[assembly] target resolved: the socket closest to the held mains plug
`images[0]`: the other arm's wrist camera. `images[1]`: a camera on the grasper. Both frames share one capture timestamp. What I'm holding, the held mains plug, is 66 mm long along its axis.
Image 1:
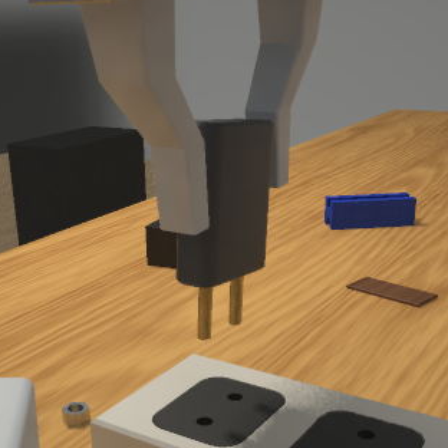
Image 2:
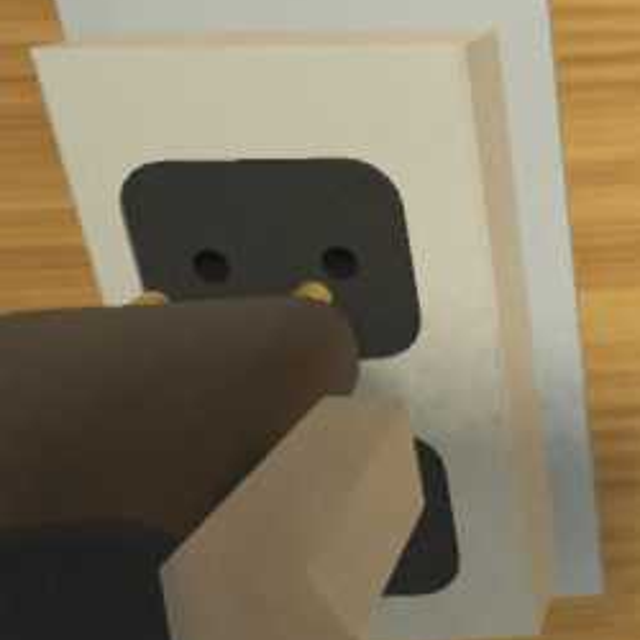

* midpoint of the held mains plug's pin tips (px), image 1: [219, 331]
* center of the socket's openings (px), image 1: [220, 408]
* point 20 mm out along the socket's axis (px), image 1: [219, 353]
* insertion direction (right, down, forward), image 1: [0.03, 0.92, 0.38]
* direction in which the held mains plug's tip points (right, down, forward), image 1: [-0.03, 0.95, 0.30]
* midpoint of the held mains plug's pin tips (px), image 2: [235, 301]
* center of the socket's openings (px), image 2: [275, 265]
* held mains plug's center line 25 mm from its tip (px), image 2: [154, 382]
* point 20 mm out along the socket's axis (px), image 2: [213, 312]
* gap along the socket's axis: 25 mm
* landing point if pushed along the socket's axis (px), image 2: [309, 243]
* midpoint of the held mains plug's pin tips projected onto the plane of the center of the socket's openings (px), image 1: [220, 399]

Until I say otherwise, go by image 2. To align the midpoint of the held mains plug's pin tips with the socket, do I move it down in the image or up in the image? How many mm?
3 mm down

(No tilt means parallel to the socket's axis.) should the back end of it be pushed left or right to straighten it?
left

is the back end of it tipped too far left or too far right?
right

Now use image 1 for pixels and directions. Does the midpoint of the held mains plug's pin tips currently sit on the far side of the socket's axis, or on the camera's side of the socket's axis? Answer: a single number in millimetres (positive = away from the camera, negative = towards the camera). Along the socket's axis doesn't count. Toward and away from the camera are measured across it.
7
